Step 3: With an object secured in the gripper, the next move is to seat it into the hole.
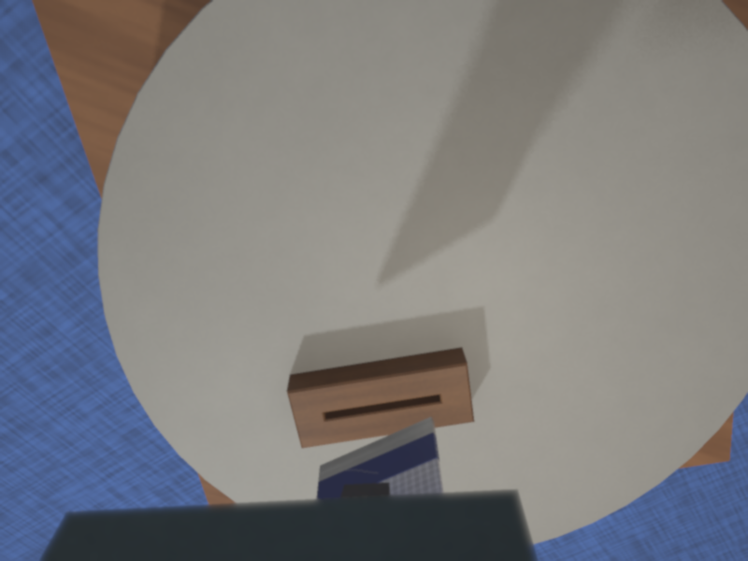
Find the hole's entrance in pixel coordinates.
(382, 407)
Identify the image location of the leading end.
(375, 443)
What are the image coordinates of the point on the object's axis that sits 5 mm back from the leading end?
(375, 463)
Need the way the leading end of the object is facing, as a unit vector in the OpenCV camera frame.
[0.00, -0.45, 0.90]
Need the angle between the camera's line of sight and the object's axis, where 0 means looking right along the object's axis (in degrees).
41°
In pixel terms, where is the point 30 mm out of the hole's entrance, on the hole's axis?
(390, 521)
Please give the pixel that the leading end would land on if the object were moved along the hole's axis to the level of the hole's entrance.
(373, 401)
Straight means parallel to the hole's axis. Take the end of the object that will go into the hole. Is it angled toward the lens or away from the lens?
Toward the lens
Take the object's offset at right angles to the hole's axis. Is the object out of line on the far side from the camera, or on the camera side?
On the camera side, 1.6 mm.
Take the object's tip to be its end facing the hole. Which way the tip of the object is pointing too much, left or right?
It points too much to the right.
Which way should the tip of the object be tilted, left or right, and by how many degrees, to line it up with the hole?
Left, 2 degrees
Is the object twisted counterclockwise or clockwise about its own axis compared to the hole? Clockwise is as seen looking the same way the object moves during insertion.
Counterclockwise
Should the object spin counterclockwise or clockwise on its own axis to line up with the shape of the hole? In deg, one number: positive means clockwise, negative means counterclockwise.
20
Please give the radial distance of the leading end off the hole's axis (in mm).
2.3 mm
